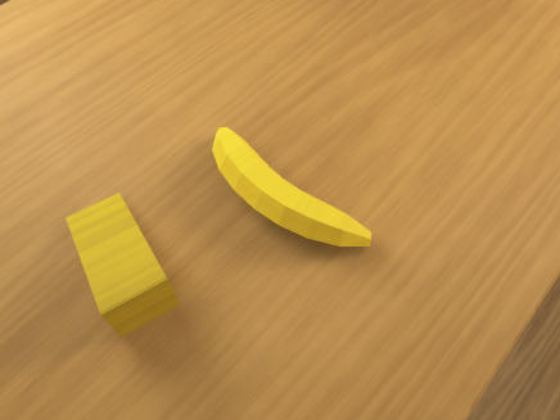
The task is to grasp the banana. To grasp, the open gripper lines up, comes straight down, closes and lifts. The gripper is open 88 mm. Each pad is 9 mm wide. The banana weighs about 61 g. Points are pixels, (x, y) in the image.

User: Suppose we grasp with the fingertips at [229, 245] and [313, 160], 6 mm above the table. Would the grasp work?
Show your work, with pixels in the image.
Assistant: Way in: clear.
The fingers overlap it by 20 mm from their tips.
Width at the pads: 30 mm
Once gripped, the pads press on it head-on.
Weight: about 61 g
Center of mass: [275, 190], 5 mm horizontally from the middle of where it's gripped
The pads can hold that.
Answer: Yes
